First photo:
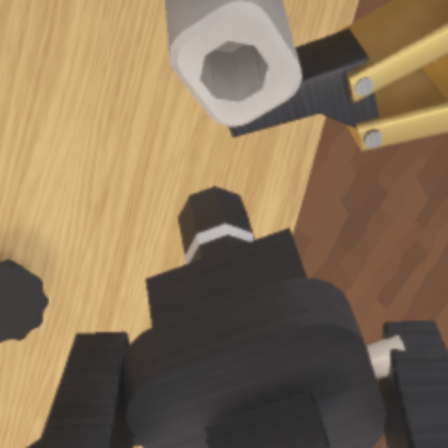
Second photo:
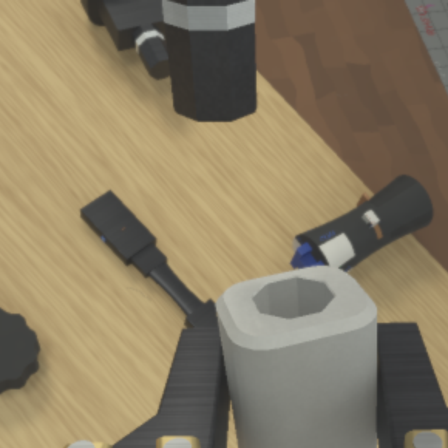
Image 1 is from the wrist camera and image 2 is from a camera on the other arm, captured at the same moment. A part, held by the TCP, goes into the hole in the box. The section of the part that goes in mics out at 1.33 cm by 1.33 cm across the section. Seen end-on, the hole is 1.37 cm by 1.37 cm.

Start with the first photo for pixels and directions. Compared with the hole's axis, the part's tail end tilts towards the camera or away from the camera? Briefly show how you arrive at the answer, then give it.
Tip at [212, 214]
50 mm back along its center line: [256, 394]
If it were straight, that would be at [236, 416]
The difference has a component of 16.5 px towards the camera
At about 3.68 px/mm, that's 16.5 / 3.68 = 4.5 mm
Its tail end leans asin(4.5 / 50) = 5° that way, so its tip points away from the camera
So: Towards
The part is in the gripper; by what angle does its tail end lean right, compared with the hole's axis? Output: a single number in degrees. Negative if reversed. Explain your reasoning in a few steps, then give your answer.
Tip at [212, 214]
50 mm back along its center line: [256, 394]
If it were straight, that would be at [236, 416]
The difference has a component of 23.1 px right
At about 6.21 px/mm, that's 23.1 / 6.21 = 3.7 mm
Its tail end leans asin(3.7 / 50) = 4° that way, so its tip points left
So: 4
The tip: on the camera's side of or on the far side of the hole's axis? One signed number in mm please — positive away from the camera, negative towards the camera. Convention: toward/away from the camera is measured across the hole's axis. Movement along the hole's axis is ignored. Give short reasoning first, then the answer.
The first photo: tip at [212, 214], hole at [234, 73]
The second photo: tip at [216, 107], hole at [292, 296]
Let g be the gap along the axis, d the offset away from the first photo's camera, and s the offset to the right in the first photo
s ≈ -8.5 mm
In the first photo it looks 25.8 mm out along the axis: 0.53 g + 0.85 d + 0.04 s = 25.8
In the second photo it looks 31.7 mm out along the axis: 0.87 g + 0.09 d - 0.49 s = 31.7
Solving: g = 30.4 mm, d = 11.8 mm
So: 11.8
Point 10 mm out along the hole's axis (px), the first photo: [238, 100]
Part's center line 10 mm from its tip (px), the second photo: [212, 41]
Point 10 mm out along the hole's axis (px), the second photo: [288, 244]
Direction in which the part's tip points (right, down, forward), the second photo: [-0.01, 0.75, 0.66]
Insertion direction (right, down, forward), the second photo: [0.07, 0.80, 0.59]
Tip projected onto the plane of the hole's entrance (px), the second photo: [238, 272]
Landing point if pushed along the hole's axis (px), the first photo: [202, 125]
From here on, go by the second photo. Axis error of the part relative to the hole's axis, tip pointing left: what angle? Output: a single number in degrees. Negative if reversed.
4
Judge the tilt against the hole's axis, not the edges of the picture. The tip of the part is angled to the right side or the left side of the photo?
It is angled to the left side.
